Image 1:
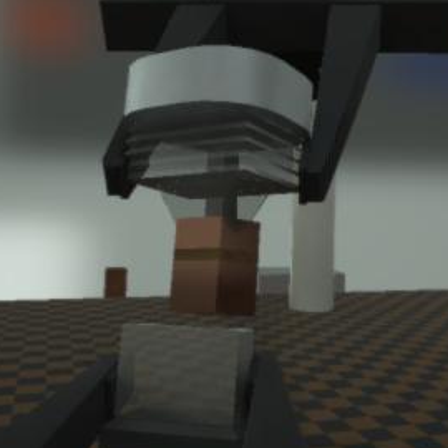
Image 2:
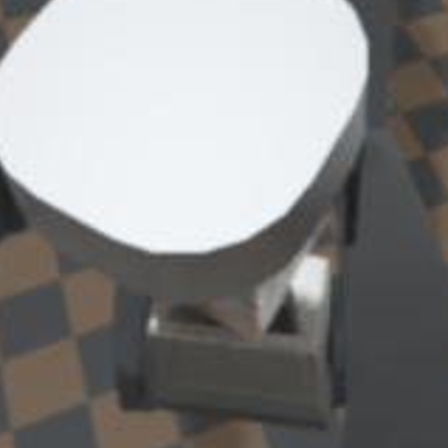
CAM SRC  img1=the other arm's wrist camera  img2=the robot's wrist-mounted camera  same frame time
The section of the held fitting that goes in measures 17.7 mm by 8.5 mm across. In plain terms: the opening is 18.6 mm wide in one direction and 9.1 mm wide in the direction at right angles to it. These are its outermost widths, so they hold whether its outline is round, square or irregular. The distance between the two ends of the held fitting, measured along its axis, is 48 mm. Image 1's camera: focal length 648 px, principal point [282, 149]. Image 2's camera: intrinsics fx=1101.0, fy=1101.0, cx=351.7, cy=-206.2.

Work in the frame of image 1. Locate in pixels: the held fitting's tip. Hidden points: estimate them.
[204, 314]
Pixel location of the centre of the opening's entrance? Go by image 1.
[190, 326]
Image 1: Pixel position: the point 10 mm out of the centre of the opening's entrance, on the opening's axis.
[194, 273]
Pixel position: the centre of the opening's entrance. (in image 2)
[239, 293]
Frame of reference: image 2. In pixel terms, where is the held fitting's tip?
[218, 283]
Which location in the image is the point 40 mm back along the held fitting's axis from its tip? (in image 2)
[189, 115]
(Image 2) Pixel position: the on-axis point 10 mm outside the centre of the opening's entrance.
[234, 258]
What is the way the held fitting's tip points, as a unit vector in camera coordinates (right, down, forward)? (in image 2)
[0.00, 0.75, 0.66]
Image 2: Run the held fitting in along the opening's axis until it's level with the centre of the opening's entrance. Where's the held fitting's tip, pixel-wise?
[220, 291]
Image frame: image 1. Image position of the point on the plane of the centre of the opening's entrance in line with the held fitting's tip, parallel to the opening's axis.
[203, 326]
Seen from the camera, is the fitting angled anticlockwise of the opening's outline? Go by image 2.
No
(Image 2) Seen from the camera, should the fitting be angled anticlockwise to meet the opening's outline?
Yes
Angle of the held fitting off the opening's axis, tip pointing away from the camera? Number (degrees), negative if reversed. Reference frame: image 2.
0
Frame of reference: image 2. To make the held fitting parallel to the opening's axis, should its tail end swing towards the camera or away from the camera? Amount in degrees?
0 deg
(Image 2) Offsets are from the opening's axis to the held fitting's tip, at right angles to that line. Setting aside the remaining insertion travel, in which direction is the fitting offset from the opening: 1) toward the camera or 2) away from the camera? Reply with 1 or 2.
2
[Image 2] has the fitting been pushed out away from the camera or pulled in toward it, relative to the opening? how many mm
pushed out away from the camera, 0.9 mm
